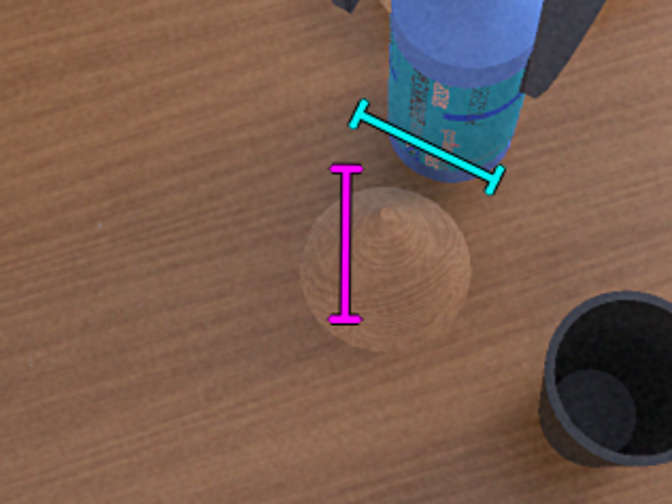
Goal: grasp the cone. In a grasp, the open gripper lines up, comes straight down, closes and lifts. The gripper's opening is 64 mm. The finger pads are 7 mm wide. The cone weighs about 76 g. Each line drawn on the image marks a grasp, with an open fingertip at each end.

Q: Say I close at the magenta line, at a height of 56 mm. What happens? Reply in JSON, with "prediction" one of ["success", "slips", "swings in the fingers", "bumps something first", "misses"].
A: {"prediction": "misses"}
